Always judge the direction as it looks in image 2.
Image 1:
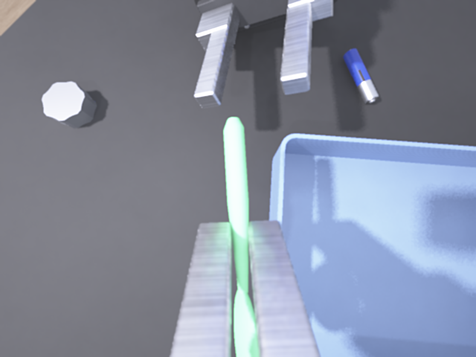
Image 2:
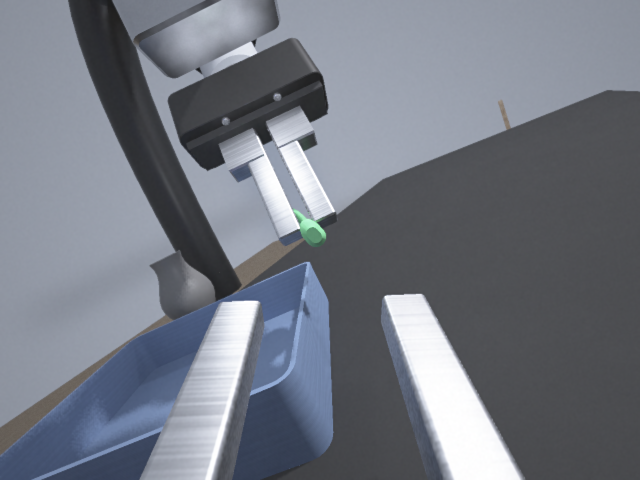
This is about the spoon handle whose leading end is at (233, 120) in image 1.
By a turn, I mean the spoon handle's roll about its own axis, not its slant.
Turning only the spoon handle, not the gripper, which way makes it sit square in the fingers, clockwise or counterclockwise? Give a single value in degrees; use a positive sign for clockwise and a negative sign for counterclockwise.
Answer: +17
